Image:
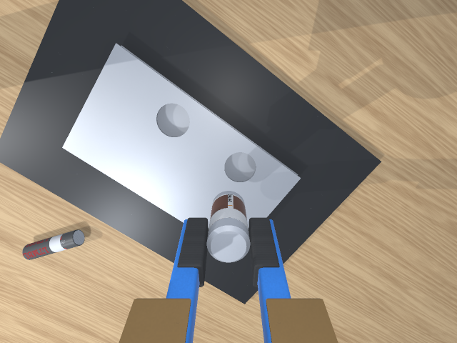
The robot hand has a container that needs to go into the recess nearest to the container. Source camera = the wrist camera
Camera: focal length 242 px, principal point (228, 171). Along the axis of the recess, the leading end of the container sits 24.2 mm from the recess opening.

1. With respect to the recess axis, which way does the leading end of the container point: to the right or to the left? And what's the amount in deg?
left, 1°
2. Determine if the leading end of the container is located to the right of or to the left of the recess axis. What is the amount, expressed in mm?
left, 9 mm
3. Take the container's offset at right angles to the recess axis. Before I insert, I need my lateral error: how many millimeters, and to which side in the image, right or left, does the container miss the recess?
9 mm, left
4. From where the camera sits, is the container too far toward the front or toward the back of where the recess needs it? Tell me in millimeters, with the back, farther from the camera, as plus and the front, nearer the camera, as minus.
+19 mm
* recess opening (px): (240, 167)
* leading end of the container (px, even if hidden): (228, 204)
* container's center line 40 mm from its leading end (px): (228, 237)
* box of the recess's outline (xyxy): [224, 152, 255, 182]
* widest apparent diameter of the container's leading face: 26 px
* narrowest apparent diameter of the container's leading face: 24 px
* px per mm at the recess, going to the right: 1.3
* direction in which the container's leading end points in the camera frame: [0.00, -0.31, 0.95]
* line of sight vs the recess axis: 17°
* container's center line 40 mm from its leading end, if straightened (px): (227, 237)
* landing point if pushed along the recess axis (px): (228, 190)
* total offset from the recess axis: 21 mm
